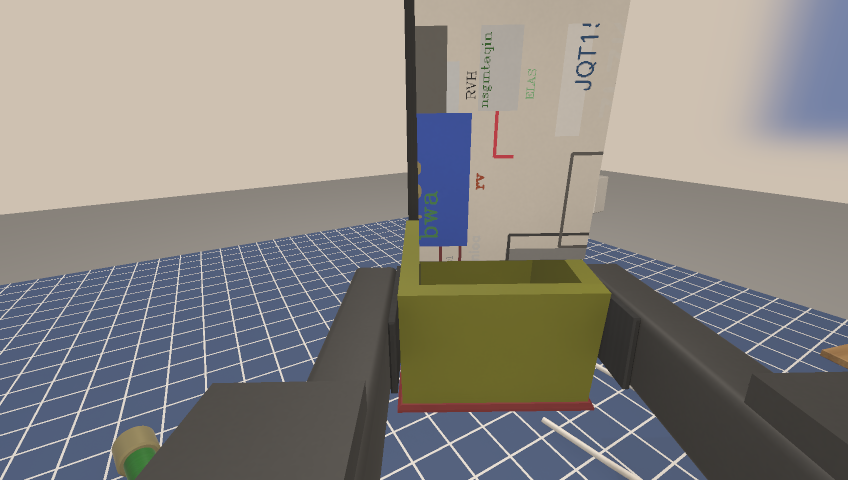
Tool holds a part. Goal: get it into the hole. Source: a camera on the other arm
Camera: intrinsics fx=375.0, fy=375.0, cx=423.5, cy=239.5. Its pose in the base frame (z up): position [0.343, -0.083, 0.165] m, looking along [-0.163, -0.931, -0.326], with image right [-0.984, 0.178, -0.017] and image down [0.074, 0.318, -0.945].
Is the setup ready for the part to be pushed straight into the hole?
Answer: Yes. It's lined up and straight, so push it straight in.

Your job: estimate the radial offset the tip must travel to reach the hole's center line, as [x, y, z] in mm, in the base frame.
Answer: [0.0, 0.0, 0.0]

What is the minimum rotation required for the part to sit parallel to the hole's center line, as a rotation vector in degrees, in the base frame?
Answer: [0, 0, 0]

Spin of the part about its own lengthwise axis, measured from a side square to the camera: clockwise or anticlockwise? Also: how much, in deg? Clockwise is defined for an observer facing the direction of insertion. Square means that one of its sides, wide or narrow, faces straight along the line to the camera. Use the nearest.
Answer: 10 degrees anticlockwise

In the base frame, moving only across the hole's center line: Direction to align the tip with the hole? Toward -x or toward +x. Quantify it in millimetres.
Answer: 0 mm

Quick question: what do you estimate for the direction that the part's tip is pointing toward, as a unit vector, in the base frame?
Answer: [-0.01, -0.08, -1.00]

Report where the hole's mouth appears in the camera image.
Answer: [487, 249]

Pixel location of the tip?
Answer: [488, 229]

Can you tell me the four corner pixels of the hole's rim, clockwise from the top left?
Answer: [420, 225], [536, 223], [582, 282], [418, 284]

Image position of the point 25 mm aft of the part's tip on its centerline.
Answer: [493, 147]

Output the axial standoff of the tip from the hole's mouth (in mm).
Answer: 7

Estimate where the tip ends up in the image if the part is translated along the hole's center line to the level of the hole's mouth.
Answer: [487, 249]

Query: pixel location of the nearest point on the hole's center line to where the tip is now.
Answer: [488, 229]
